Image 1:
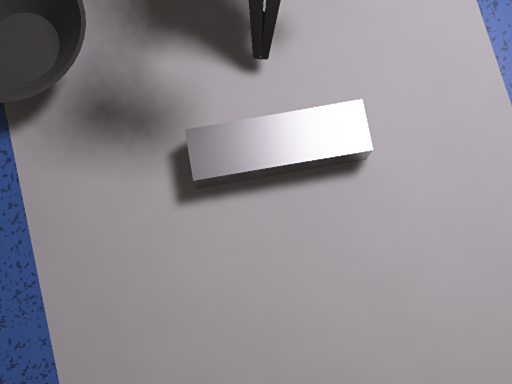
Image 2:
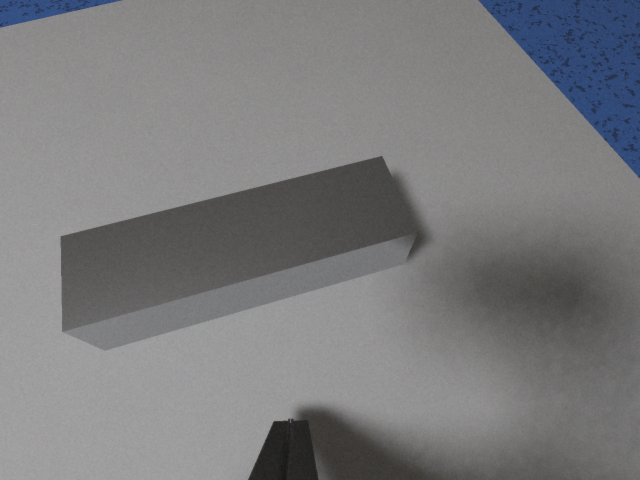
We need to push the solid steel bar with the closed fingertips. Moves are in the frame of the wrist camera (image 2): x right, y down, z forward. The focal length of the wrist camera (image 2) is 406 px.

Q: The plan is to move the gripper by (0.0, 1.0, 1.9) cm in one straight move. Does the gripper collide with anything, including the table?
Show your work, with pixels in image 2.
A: Path of the gripper's tip: (291, 429) to (294, 431)
Height above the table: 1.6 cm to -0.5 cm
After 1.4 cm, a finger hits the table at (294, 440).
Answer: Yes

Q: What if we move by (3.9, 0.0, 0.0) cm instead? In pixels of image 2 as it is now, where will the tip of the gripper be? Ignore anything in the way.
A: (404, 429)

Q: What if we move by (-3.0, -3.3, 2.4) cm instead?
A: (220, 318)

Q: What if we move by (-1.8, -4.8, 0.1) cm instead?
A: (240, 290)
